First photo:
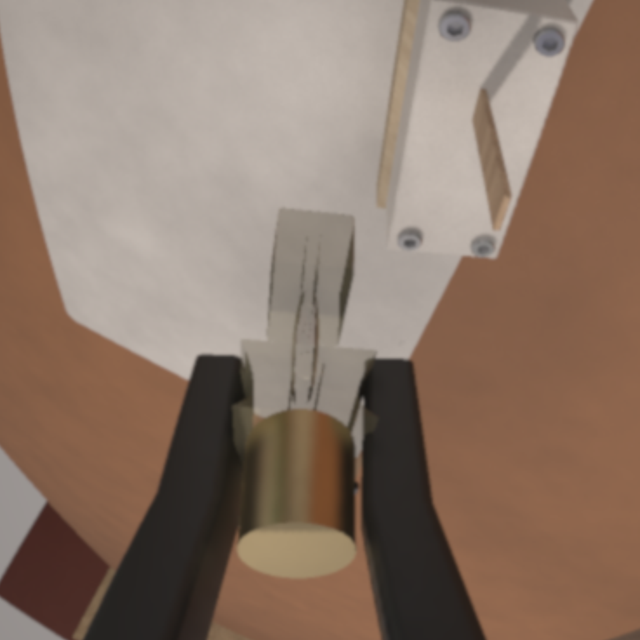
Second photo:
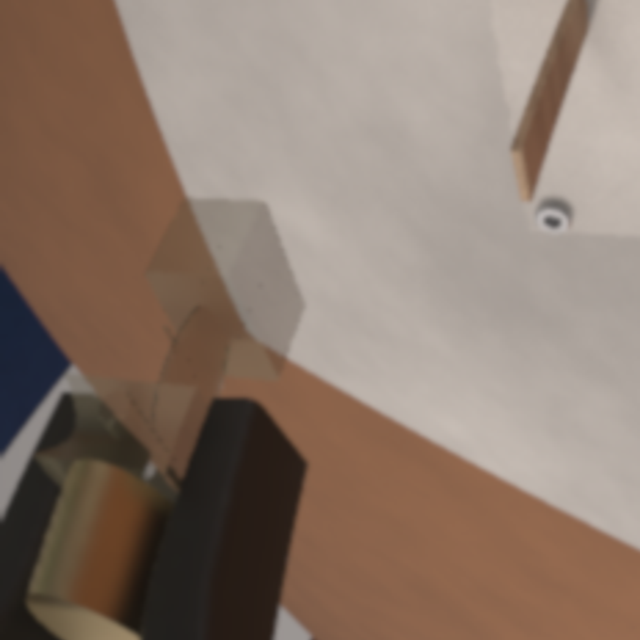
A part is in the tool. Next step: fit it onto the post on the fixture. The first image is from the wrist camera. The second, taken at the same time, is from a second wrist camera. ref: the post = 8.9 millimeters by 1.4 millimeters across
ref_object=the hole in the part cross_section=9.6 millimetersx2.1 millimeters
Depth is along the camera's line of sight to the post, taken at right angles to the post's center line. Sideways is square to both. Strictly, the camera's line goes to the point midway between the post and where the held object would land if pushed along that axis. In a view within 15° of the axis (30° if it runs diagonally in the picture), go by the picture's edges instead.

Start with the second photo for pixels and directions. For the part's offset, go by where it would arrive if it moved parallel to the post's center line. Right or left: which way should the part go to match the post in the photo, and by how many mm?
Right, 27.9 mm
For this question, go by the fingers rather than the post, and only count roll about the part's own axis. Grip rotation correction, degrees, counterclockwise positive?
+9°
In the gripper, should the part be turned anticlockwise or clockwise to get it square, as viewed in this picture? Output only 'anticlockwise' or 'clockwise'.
anticlockwise
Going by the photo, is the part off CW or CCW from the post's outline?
It's off 4° CW.
